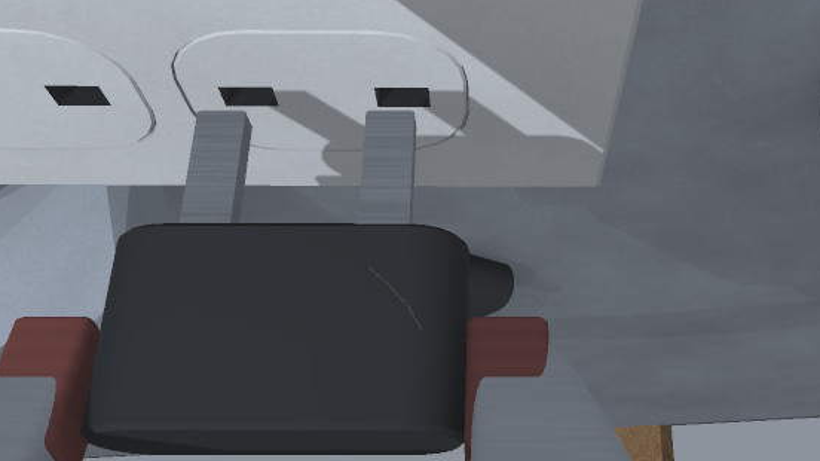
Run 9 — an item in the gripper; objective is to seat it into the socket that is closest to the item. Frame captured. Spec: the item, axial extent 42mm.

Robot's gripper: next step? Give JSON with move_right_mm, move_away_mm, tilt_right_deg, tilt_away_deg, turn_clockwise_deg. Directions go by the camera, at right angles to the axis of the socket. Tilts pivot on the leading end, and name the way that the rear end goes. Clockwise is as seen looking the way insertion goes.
{"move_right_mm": 2.0, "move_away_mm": 7.4, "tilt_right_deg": 0, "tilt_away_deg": 0, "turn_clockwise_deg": 1}

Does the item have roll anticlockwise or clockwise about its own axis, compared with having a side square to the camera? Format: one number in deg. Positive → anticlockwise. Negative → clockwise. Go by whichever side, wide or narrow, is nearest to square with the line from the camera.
13
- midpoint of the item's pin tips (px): (308, 116)
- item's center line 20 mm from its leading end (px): (294, 257)
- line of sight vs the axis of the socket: 59°
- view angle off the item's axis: 60°
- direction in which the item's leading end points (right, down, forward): [0.00, -0.89, 0.46]
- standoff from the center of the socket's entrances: 0.8 cm
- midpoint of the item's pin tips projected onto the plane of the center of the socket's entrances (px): (313, 67)
